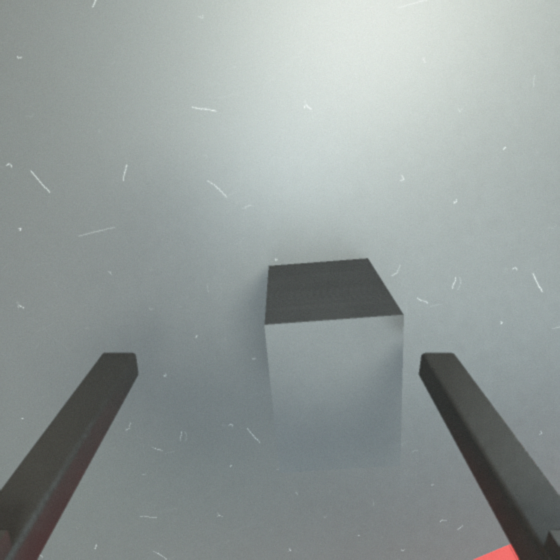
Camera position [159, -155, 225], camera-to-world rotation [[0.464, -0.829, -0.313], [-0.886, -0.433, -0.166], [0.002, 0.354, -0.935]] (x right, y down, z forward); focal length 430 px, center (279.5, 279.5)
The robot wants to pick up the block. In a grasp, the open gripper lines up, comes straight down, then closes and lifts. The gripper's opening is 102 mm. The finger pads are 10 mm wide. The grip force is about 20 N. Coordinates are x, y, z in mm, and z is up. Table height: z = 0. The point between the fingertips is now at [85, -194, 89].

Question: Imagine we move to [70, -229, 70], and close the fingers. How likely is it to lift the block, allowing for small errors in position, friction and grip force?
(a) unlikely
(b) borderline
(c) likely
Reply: b
